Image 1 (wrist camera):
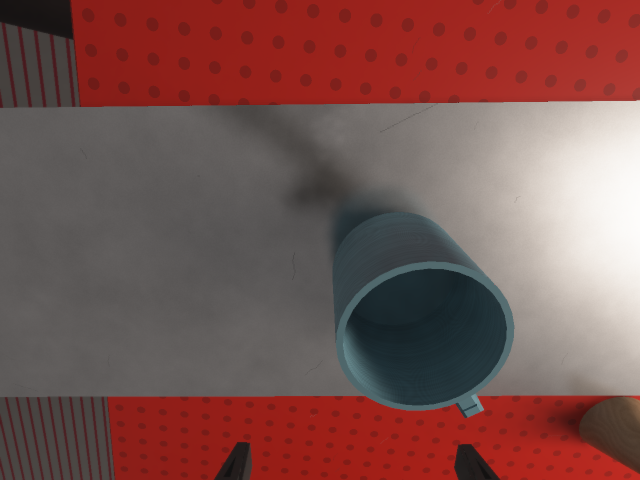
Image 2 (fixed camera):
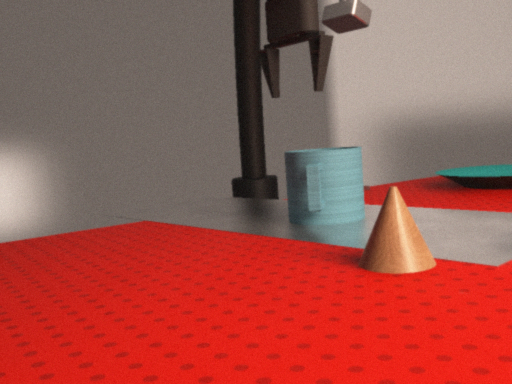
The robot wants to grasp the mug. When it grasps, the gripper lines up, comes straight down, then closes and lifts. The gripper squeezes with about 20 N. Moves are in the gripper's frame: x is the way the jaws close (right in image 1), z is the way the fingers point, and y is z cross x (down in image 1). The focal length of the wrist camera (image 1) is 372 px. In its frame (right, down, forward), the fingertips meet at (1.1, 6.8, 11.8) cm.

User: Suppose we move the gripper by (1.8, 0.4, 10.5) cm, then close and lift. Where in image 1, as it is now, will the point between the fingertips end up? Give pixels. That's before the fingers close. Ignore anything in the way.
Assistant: (370, 300)

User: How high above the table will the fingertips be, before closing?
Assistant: 3.8 cm

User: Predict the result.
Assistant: It's held firmly, and lifts cleanly.
